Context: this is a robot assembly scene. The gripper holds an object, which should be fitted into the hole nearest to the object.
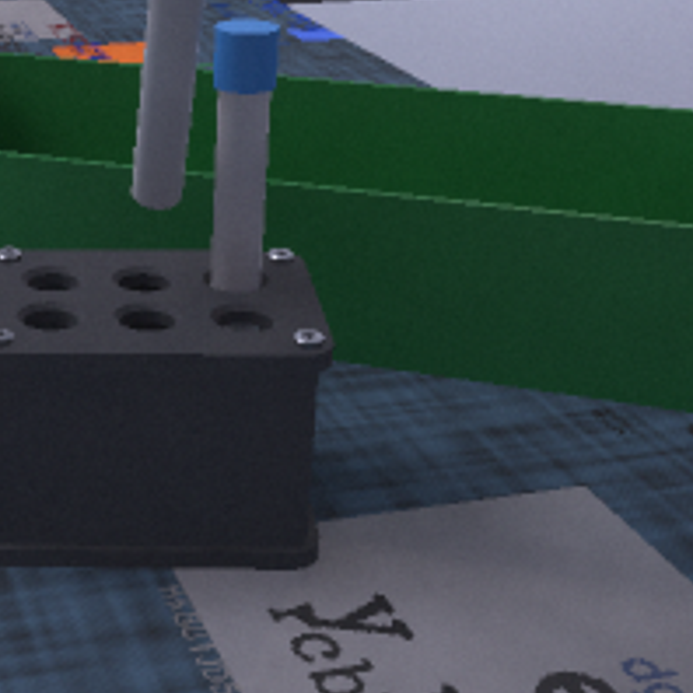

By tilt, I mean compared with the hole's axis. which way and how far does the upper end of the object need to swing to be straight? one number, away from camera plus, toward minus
+16°
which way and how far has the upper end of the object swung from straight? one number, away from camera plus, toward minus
-16°
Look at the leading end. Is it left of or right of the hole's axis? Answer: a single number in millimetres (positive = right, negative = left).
2.4
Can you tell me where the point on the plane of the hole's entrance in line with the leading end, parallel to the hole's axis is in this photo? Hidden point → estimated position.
(154, 275)
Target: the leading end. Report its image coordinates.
(156, 195)
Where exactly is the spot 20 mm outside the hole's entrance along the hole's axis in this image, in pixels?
(145, 197)
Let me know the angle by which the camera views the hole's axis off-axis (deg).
67°
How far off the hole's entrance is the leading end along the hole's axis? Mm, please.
19.6 mm
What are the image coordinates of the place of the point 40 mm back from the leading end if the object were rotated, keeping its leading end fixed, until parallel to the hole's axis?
(160, 22)
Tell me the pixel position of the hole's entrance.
(144, 278)
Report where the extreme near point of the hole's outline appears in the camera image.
(144, 289)
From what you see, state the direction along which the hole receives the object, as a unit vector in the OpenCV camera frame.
[0.01, 0.93, 0.37]
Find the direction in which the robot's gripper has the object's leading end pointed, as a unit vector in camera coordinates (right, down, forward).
[-0.03, 0.78, 0.62]
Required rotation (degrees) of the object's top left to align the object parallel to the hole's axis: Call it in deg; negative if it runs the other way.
4
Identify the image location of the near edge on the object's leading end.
(155, 209)
